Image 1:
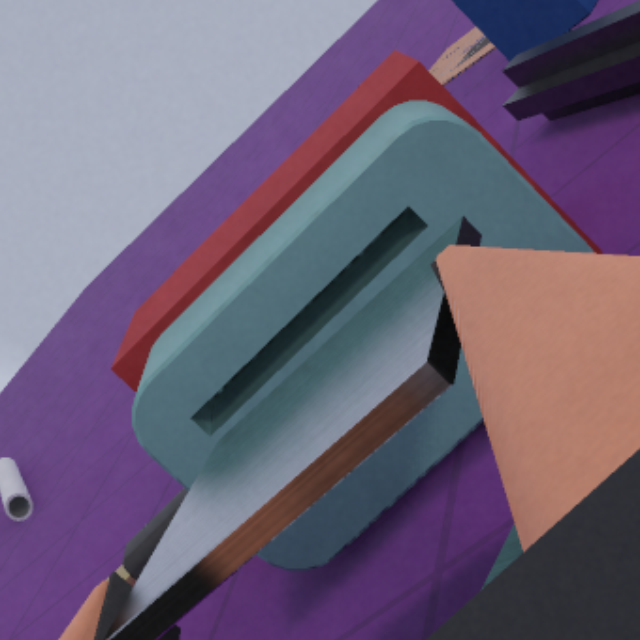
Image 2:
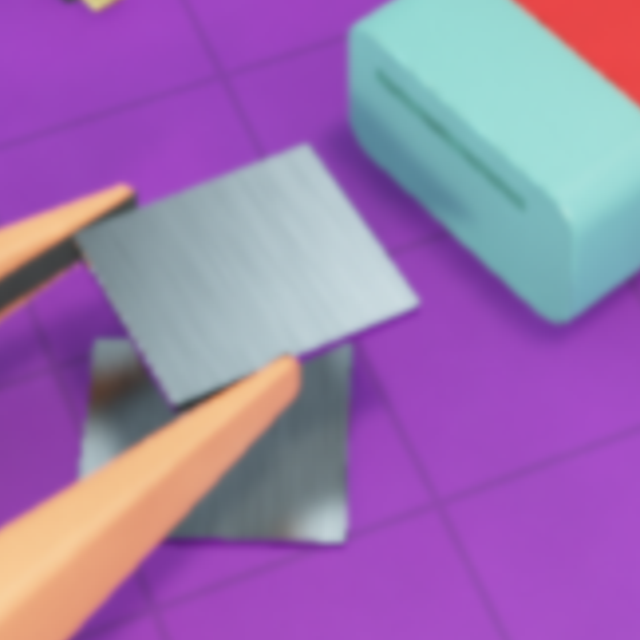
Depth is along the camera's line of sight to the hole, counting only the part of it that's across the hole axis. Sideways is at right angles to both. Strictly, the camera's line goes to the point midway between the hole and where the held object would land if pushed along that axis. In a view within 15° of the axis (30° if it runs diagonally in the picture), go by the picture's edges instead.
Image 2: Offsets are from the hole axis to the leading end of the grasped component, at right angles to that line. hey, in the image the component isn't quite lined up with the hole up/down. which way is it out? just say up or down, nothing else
down
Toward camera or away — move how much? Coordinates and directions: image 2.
3.1 mm away from the camera.
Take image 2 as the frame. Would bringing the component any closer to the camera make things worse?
Yes
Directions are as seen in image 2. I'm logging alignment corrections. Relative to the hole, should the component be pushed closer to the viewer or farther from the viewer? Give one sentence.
It should be pushed farther from the viewer.
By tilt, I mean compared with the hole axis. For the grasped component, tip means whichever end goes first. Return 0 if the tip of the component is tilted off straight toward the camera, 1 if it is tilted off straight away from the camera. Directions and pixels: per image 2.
0
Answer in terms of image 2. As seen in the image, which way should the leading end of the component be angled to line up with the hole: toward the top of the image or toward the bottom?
top
